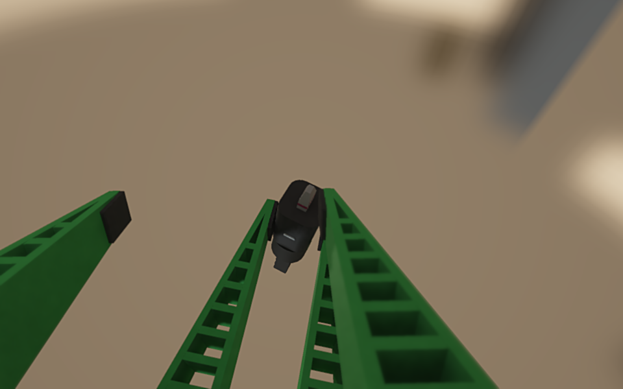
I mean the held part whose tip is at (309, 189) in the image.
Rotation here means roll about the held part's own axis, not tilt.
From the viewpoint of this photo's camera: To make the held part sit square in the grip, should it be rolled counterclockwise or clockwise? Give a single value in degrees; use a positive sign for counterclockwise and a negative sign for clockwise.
+14.3
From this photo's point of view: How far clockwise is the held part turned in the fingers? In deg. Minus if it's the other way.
+14.3
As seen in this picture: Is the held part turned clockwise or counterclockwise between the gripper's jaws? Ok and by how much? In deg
14.3 degrees clockwise
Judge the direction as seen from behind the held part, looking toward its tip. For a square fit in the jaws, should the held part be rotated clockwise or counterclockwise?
Clockwise
